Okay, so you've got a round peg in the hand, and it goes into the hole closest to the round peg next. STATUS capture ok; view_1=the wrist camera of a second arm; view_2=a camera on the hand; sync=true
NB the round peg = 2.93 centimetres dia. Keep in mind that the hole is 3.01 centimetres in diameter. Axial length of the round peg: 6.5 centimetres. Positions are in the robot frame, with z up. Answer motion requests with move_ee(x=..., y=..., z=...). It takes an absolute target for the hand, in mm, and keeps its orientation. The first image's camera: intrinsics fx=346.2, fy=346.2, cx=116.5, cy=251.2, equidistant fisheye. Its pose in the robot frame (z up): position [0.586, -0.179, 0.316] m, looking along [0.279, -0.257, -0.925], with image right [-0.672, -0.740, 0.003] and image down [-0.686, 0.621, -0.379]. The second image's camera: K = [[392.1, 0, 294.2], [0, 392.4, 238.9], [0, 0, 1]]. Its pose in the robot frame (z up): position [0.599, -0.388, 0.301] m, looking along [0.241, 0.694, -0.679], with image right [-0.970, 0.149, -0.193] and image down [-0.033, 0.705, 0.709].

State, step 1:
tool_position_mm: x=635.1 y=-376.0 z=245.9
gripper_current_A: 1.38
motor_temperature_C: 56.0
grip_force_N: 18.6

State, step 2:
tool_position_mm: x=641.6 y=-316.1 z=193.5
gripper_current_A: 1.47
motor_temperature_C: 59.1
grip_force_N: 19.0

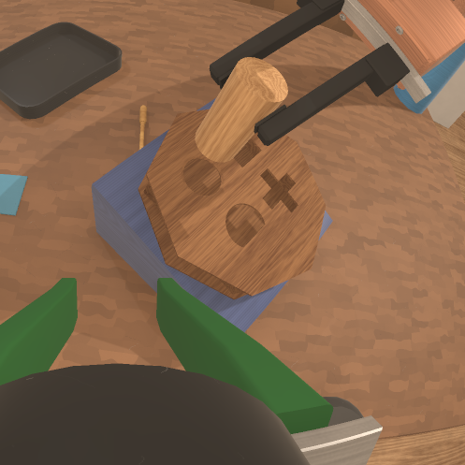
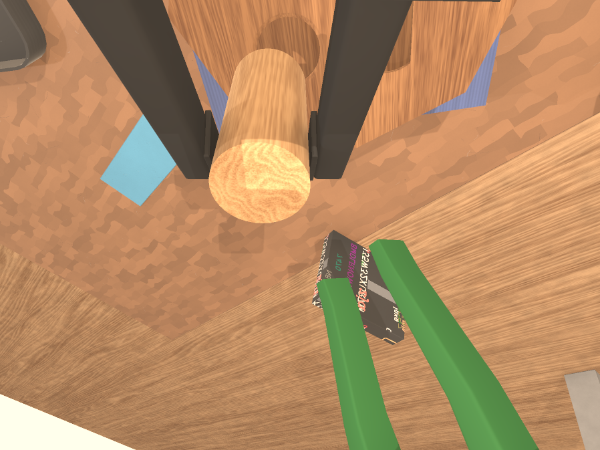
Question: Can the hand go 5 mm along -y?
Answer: move_ee(x=641.6, y=-321.1, z=193.5)
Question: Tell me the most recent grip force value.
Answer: 19.0 N
